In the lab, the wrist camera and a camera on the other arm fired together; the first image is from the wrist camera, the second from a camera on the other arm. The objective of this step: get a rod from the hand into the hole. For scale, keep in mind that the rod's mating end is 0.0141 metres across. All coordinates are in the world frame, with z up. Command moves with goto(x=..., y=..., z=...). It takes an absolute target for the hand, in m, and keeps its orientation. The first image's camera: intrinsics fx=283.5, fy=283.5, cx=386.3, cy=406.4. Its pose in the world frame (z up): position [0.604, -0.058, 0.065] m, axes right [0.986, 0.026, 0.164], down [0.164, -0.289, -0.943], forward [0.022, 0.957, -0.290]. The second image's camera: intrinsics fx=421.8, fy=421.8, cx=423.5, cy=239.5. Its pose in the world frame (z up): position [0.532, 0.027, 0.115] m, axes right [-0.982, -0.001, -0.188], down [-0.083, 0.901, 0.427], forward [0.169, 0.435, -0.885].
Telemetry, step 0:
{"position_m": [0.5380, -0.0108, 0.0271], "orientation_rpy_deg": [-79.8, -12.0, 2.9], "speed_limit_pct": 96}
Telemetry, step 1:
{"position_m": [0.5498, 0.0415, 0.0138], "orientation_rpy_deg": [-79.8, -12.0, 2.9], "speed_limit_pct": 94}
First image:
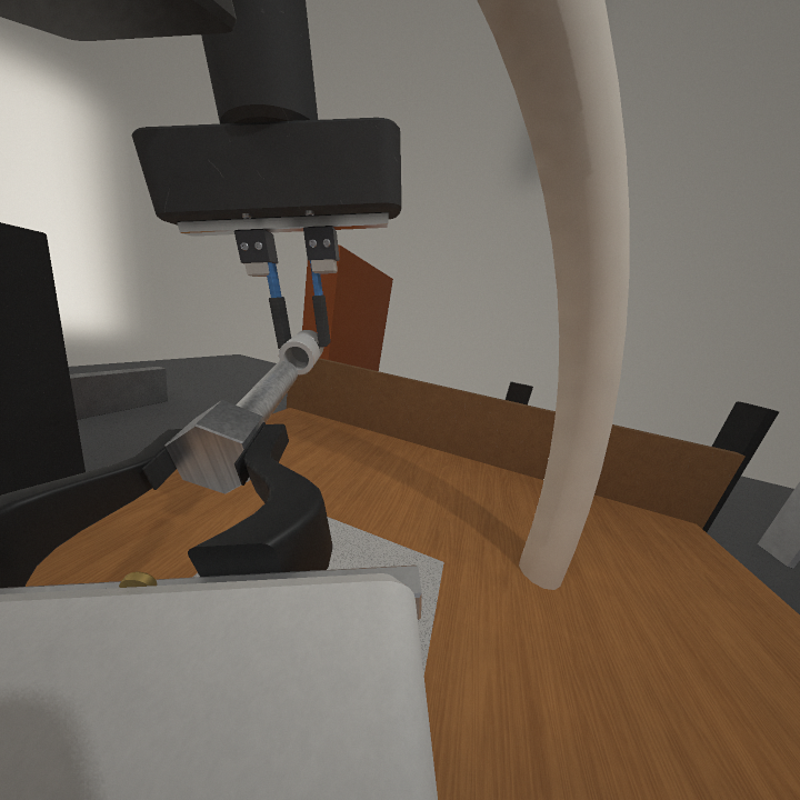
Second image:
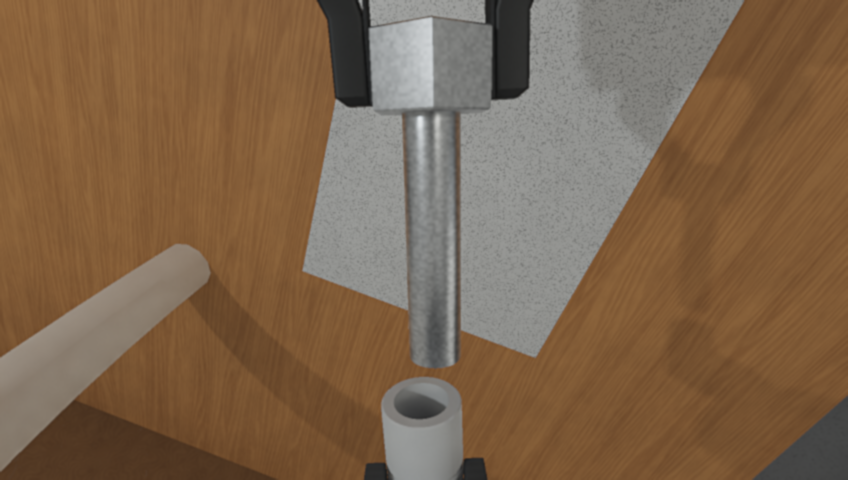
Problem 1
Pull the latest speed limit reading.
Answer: 94%
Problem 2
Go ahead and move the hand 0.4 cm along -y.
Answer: goto(x=0.5498, y=0.0375, z=0.0138)
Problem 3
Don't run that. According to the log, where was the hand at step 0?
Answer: [0.5380, -0.0108, 0.0271]
